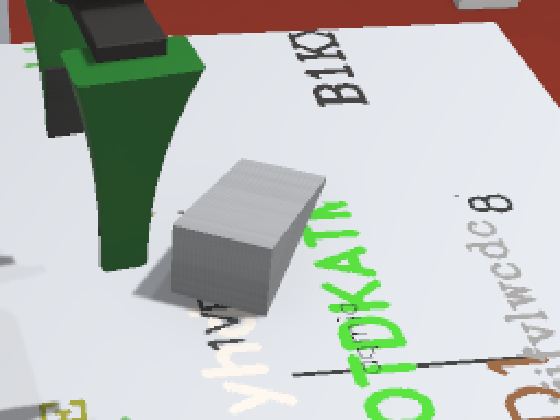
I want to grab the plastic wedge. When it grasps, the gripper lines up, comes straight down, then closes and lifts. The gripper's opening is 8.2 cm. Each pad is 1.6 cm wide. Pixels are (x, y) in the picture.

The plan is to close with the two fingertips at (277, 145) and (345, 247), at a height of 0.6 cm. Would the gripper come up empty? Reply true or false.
true
